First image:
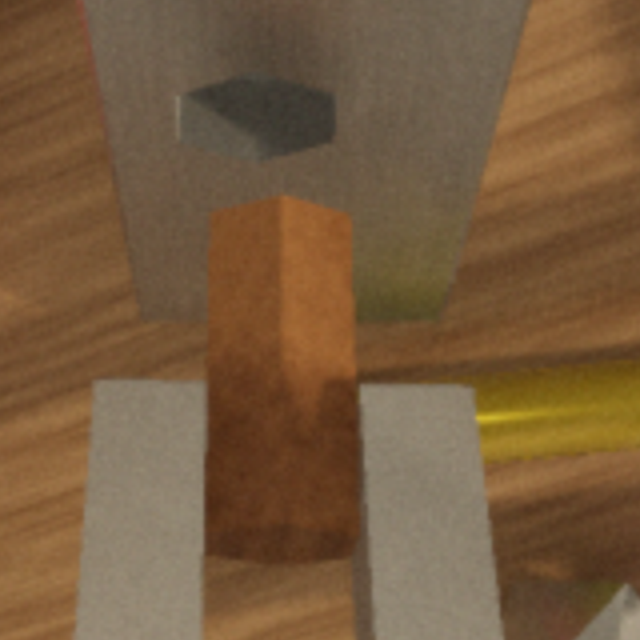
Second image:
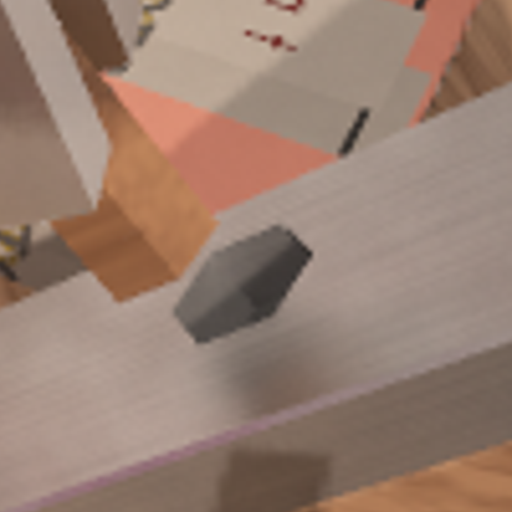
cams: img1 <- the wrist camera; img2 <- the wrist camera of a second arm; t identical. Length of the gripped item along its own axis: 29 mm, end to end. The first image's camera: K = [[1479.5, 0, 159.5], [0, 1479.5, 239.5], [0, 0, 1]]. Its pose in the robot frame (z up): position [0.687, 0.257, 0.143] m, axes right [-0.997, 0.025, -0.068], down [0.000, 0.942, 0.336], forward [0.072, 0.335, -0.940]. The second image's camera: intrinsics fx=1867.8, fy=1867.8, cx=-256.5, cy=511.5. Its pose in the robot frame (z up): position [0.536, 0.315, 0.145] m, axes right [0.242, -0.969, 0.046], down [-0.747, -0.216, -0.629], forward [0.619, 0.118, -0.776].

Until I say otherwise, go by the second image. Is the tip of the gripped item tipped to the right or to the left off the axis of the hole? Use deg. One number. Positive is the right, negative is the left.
0
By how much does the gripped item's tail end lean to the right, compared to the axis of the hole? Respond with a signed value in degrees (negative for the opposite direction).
0
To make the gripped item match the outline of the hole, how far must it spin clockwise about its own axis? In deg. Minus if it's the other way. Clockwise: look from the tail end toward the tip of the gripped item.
-2
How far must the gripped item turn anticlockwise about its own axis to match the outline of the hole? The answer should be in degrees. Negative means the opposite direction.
2
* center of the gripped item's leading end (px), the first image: (278, 231)
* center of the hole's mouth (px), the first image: (256, 119)
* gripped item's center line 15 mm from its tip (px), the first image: (278, 385)
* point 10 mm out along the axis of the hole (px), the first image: (256, 216)
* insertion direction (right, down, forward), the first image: [0.03, -0.90, 0.43]
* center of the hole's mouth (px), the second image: (240, 283)
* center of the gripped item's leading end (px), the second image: (157, 249)
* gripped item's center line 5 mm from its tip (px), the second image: (130, 217)
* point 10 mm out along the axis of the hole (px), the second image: (189, 219)
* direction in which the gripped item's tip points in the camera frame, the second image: [0.65, 0.60, 0.47]
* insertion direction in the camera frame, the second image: [0.65, 0.60, 0.47]
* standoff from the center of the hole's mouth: 9.5 mm
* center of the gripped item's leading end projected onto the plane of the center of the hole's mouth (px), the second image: (206, 309)
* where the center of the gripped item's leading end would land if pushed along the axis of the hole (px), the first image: (277, 140)
